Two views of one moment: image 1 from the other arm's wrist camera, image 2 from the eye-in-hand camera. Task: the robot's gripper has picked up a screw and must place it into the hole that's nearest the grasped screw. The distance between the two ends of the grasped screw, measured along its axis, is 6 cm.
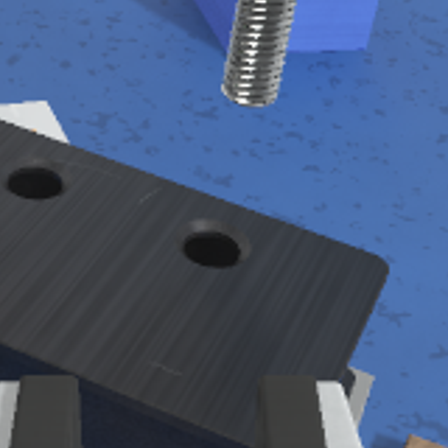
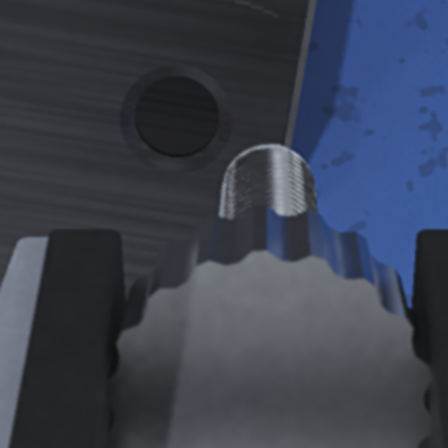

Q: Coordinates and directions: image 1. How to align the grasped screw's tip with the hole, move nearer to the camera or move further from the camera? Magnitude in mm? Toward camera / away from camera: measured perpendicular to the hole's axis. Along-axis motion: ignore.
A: nearer, 13.6 mm

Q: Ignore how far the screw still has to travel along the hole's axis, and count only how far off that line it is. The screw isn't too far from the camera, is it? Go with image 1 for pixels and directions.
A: Yes, it is.

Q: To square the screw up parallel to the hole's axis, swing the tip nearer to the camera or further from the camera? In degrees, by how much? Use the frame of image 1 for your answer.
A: 0.0°

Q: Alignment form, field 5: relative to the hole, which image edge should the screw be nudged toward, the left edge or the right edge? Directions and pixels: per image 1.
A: Left edge

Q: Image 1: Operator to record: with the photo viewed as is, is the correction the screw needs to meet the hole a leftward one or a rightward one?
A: Leftward
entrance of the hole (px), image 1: [212, 243]
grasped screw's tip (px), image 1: [248, 93]
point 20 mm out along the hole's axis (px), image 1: [227, 168]
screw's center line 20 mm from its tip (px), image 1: [265, 9]
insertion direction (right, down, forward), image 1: [-0.12, 0.80, 0.59]
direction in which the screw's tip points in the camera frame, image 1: [-0.12, 0.80, 0.59]
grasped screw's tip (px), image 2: [268, 186]
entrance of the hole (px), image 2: [176, 119]
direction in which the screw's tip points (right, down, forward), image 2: [0.00, -0.20, 0.98]
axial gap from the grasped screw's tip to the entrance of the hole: 30.2 mm
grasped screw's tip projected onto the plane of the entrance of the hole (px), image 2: [268, 121]
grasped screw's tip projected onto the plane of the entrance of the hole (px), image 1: [226, 207]
